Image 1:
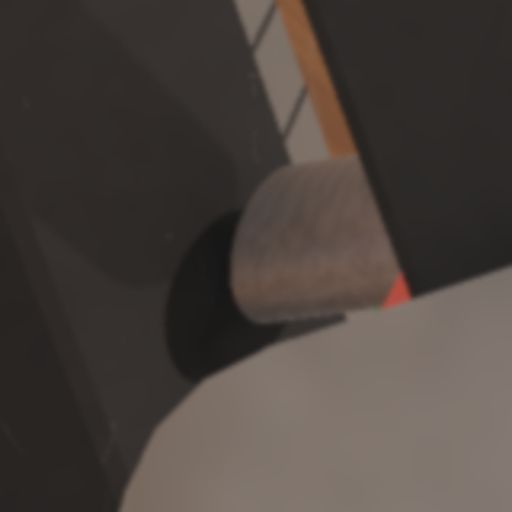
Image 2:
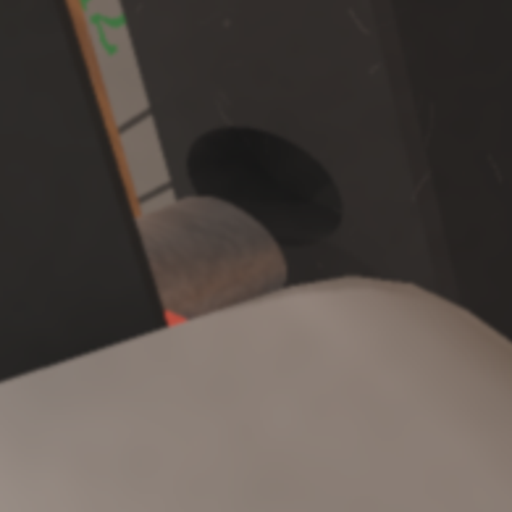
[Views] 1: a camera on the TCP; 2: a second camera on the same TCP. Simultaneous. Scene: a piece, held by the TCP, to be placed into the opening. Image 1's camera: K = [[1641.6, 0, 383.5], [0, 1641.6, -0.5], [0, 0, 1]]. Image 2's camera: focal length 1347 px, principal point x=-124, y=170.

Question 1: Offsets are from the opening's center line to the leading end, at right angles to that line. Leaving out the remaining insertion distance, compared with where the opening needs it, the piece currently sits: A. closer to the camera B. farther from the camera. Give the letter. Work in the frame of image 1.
A

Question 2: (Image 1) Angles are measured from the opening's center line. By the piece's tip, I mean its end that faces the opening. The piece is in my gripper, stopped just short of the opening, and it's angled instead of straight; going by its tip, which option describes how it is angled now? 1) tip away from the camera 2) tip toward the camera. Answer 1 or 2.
2

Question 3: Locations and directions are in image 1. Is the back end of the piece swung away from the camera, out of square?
Yes

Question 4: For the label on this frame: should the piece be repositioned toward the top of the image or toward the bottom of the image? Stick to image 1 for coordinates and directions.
Bottom

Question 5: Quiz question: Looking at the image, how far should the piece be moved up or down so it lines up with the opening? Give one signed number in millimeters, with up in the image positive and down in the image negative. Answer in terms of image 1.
-4.8 mm

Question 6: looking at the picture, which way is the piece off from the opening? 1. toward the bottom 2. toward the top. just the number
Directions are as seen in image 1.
2

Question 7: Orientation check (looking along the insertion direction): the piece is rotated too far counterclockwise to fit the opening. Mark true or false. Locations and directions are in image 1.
True

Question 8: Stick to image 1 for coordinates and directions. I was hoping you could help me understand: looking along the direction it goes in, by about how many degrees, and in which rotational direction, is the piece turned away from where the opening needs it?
2.2° counterclockwise

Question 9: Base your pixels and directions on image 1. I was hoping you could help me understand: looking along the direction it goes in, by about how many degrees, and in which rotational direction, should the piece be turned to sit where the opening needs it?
2.2° clockwise
